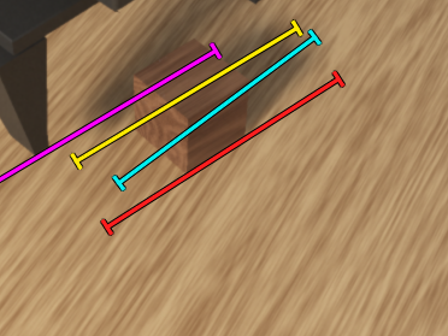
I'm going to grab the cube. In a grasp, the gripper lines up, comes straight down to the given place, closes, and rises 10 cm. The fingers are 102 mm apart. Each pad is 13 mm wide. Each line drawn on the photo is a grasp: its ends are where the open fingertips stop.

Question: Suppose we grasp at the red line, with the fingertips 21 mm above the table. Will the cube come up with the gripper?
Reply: No
